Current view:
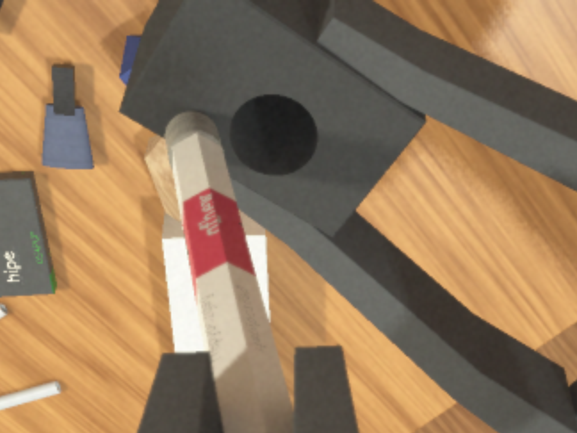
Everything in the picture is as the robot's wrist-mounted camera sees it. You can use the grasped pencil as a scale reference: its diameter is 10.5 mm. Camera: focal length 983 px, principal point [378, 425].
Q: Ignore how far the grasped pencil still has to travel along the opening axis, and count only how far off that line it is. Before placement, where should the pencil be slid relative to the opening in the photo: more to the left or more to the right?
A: It should be slid more to the right.
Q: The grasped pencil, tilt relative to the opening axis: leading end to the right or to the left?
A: left
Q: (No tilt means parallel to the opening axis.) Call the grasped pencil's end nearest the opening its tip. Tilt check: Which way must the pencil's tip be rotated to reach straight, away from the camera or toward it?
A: The tip must be rotated 6° toward the camera.
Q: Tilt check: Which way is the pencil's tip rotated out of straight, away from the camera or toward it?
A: The tip is rotated 6° away from the camera.
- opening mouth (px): [273, 136]
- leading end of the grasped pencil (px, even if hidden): [191, 135]
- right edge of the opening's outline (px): [317, 143]
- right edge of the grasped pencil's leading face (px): [212, 137]
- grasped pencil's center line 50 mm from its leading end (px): [219, 259]
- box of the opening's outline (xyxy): [229, 94, 317, 175]
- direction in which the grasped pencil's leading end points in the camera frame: [-0.23, -0.62, 0.75]
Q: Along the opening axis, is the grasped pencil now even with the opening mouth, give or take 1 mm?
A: yes
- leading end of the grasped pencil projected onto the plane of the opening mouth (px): [192, 132]
